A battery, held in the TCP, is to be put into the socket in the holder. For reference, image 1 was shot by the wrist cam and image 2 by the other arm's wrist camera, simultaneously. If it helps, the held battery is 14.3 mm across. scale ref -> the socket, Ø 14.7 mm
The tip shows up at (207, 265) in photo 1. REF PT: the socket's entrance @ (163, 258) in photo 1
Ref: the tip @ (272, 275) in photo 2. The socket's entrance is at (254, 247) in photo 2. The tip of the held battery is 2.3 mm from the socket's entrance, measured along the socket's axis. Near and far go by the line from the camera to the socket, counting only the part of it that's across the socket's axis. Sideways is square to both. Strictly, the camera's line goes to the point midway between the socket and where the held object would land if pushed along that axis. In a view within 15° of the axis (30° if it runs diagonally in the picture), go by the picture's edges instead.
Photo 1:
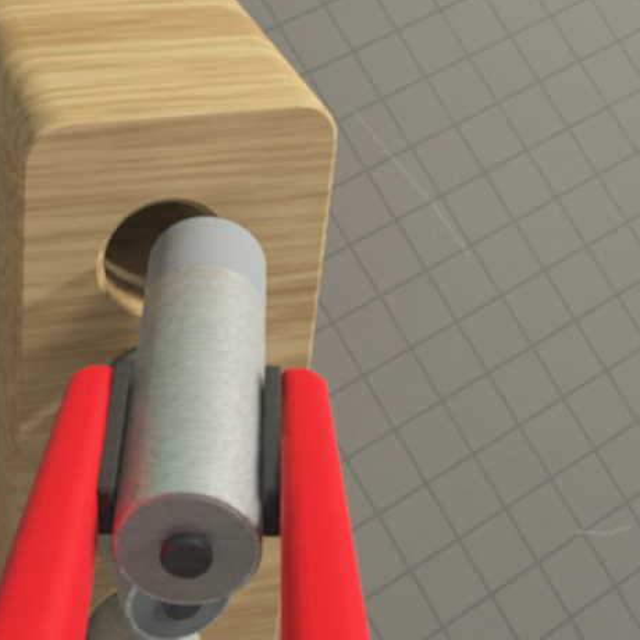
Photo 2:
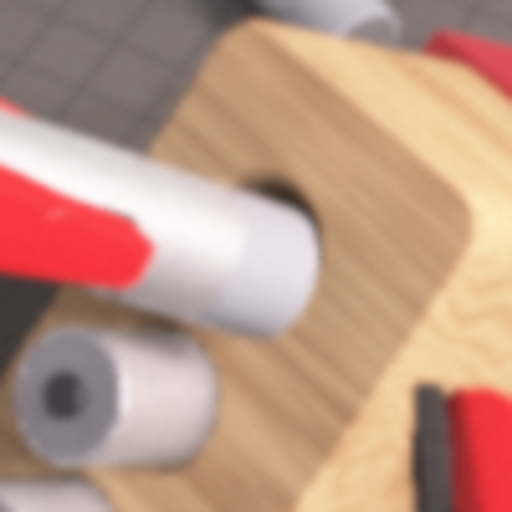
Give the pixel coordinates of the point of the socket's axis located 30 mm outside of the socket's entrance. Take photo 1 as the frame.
(242, 404)
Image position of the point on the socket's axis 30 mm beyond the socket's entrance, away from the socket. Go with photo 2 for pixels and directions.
(90, 230)
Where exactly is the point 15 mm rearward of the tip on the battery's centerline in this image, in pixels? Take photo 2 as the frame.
(164, 239)
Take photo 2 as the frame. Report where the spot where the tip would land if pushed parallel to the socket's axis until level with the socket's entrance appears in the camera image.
(284, 276)
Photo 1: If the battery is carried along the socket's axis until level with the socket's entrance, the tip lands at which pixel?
(201, 255)
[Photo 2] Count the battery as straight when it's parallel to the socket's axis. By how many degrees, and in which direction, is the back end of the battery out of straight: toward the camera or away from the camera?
17.4°, away from the camera
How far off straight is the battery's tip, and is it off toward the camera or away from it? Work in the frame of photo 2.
17.4°, toward the camera
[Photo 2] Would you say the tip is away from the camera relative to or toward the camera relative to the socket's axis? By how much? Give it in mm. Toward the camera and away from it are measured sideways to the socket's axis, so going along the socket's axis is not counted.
toward, 4.0 mm
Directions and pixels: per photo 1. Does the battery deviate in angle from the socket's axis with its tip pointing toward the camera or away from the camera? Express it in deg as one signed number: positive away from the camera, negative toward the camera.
+9.0
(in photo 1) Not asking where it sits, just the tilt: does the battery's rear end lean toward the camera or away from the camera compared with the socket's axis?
toward
